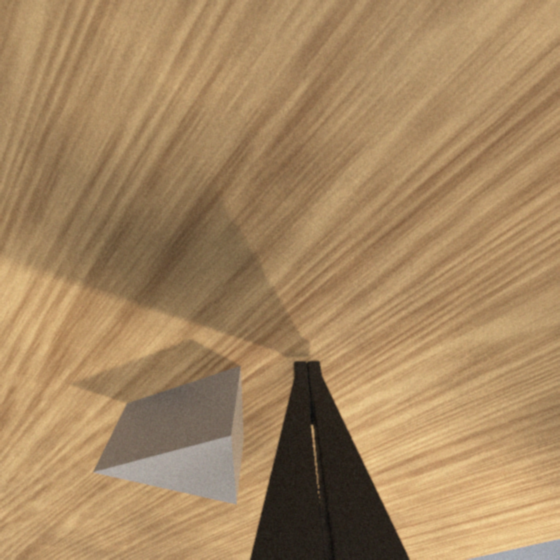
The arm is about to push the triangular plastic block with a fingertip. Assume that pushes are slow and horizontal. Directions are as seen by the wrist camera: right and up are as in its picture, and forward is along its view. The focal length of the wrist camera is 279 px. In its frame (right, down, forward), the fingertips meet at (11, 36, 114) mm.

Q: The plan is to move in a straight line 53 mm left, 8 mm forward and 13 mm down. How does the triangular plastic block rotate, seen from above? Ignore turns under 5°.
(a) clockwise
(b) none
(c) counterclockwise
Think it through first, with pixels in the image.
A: The push goes from (306, 367) to (183, 390).
In the image, it goes mostly left.
The center of mass is at (196, 436). Projected to the push's height, it's at (201, 417).
The push's line passes above the center of mass.
Pushing left, above the center of mass, turns it counterclockwise.
Answer: c
